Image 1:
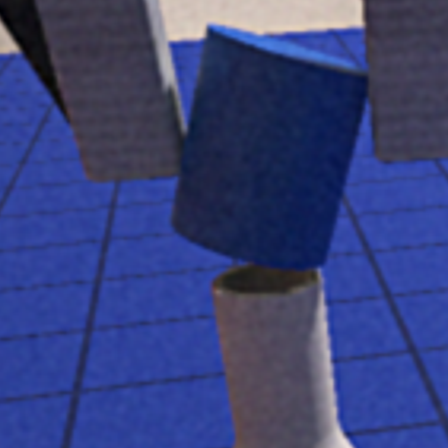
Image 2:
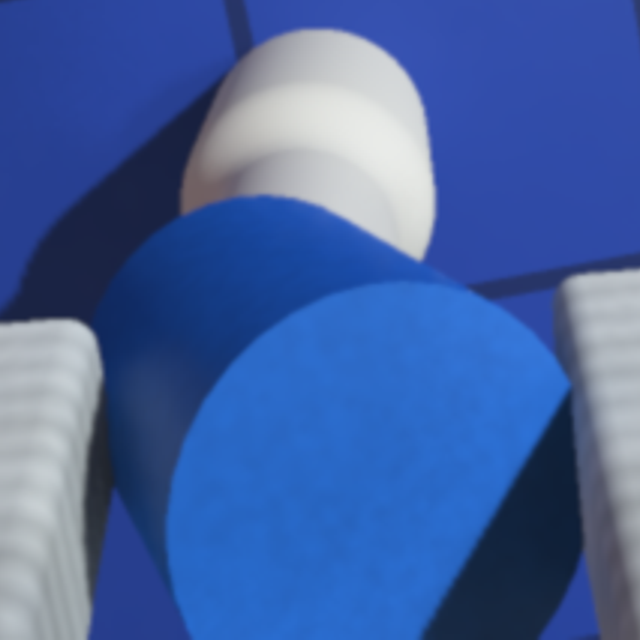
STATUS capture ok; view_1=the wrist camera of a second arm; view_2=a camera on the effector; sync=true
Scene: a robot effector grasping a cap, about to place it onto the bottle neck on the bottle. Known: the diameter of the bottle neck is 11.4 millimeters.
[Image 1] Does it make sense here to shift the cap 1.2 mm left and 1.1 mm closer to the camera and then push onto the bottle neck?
Not yet. That move goes the wrong way. Tilt the cap's rear end 20 degrees left and 3 degrees closer to the camera, pivoting on its leading end. Move the cap 1.2 mm right and 1.1 mm closer to the camera. Then slide it straight on.
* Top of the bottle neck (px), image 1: [265, 277]
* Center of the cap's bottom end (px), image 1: [248, 243]
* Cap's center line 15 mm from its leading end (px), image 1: [281, 95]
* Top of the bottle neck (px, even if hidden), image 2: [286, 352]
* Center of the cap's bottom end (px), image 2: [252, 364]
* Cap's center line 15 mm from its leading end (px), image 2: [352, 468]
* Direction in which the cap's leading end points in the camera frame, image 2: [-0.31, 0.00, 0.95]
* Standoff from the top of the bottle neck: 3.5 mm
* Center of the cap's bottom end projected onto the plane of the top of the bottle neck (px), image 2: [257, 336]
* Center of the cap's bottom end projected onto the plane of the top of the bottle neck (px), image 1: [253, 275]
